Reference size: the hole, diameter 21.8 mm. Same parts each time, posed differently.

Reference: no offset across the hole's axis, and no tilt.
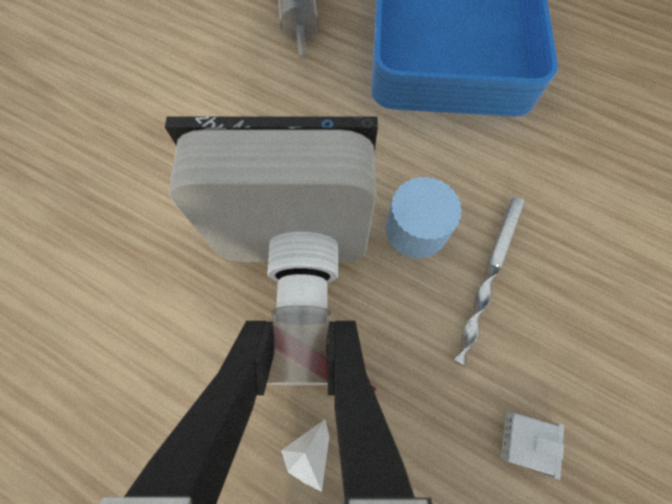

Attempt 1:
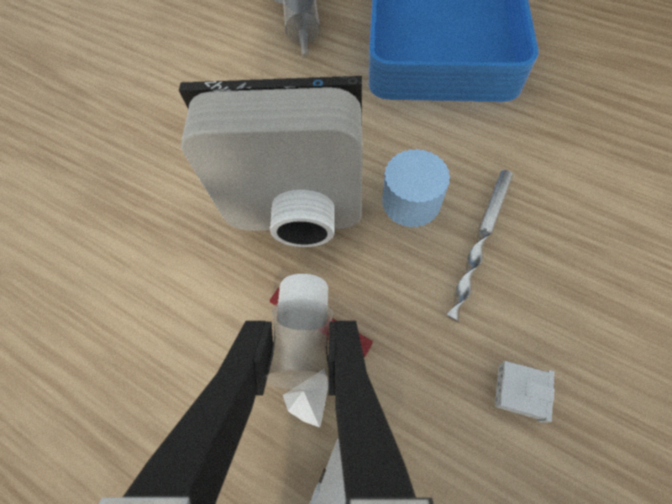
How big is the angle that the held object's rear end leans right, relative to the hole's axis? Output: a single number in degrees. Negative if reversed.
-1

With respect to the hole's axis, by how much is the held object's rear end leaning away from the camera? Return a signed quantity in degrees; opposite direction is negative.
-9
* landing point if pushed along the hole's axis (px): (306, 233)
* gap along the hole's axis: 24 mm

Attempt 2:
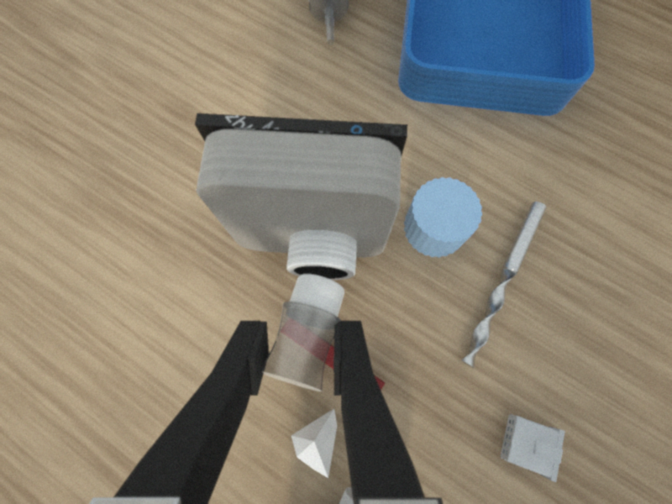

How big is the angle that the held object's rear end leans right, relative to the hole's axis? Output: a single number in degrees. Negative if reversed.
-13

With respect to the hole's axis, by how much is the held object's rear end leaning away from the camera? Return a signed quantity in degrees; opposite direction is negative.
-6
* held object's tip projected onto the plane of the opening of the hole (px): (322, 271)
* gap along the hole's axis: 5 mm

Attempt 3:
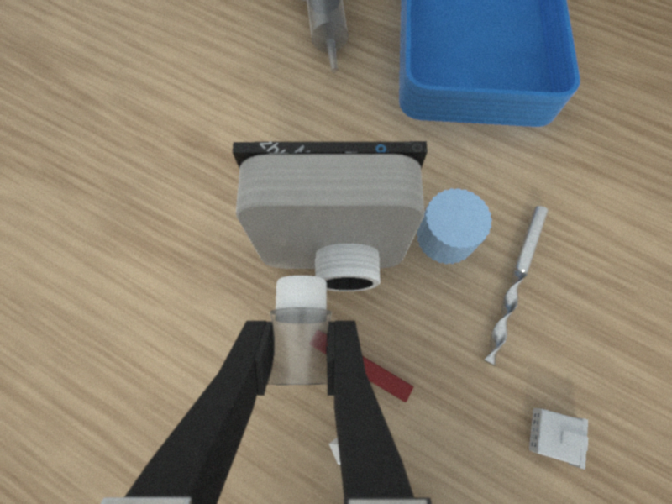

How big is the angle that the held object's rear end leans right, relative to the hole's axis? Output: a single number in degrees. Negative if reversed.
0

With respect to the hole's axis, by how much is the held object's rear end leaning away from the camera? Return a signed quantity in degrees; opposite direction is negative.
+2
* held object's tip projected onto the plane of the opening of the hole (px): (301, 274)
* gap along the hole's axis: 2 mm

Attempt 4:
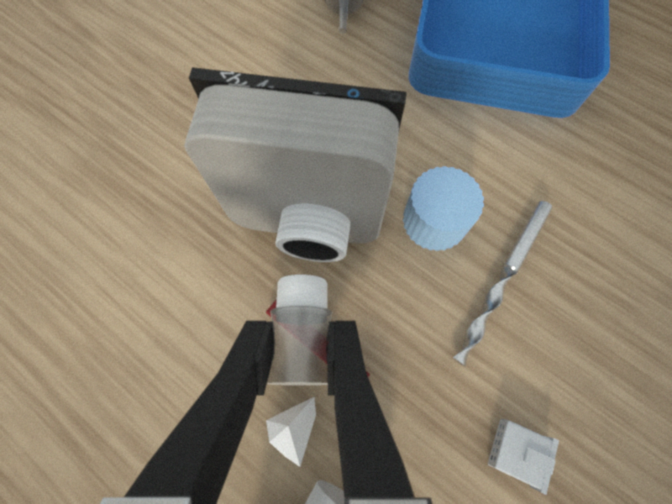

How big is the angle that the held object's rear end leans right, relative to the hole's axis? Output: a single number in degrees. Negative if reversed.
+8

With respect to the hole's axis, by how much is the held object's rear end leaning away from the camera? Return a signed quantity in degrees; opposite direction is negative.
-2
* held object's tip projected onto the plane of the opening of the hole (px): (307, 255)
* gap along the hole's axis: 11 mm

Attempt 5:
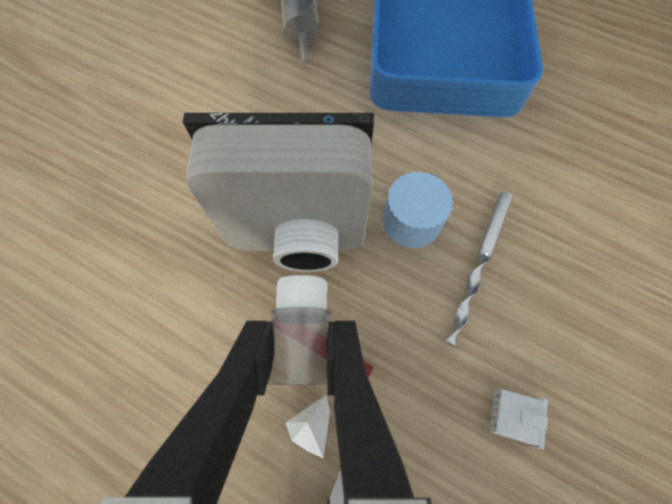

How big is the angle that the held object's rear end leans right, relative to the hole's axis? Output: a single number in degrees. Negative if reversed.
+1

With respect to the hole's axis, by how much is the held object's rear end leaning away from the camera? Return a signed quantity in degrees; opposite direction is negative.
+4
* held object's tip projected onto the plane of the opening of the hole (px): (303, 252)
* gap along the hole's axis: 12 mm
